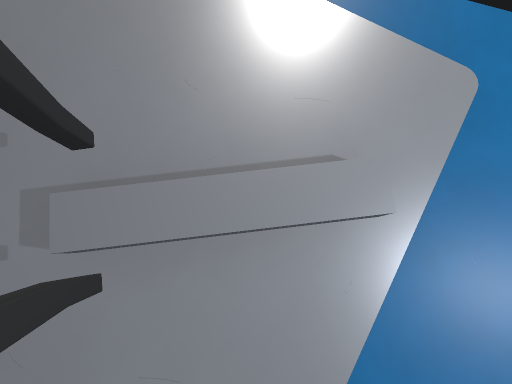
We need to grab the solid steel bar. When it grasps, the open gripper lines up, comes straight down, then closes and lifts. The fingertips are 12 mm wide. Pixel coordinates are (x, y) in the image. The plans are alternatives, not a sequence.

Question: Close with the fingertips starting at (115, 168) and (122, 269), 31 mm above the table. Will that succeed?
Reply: No

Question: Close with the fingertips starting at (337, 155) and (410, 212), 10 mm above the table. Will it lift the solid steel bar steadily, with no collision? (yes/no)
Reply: no
